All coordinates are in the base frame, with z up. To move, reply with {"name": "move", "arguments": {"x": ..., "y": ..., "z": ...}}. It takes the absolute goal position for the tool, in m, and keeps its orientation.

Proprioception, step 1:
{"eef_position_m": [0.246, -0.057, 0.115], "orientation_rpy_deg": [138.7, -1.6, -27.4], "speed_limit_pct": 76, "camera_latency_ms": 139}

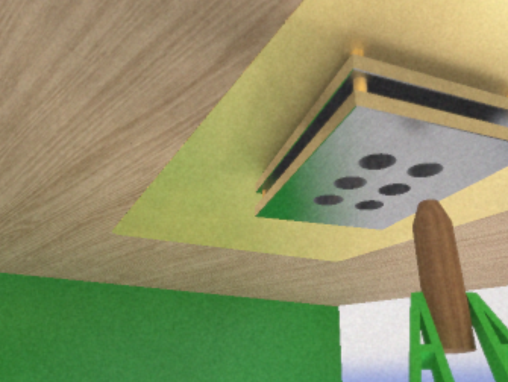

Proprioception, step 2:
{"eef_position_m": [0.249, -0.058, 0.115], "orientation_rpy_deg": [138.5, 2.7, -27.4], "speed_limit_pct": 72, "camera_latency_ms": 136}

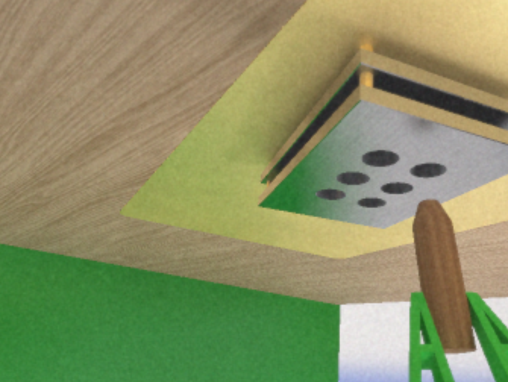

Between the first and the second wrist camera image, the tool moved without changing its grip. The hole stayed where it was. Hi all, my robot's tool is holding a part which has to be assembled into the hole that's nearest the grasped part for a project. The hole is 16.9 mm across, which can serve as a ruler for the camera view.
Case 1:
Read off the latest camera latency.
136 ms

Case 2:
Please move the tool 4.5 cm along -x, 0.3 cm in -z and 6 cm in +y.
{"name": "move", "arguments": {"x": 0.204, "y": 0.002, "z": 0.112}}
